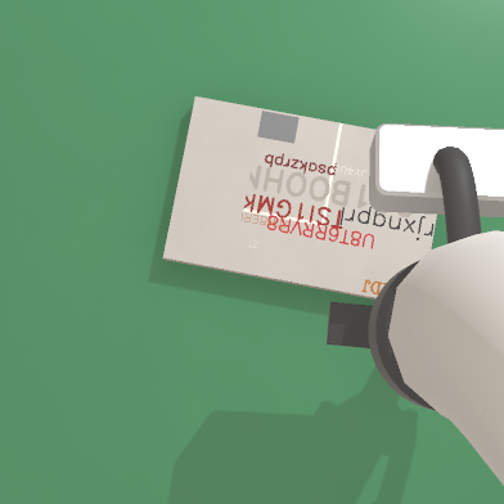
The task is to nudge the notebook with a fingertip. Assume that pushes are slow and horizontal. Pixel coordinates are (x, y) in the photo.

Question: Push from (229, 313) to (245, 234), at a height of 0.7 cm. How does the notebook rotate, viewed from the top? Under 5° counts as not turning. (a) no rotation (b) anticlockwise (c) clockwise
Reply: c
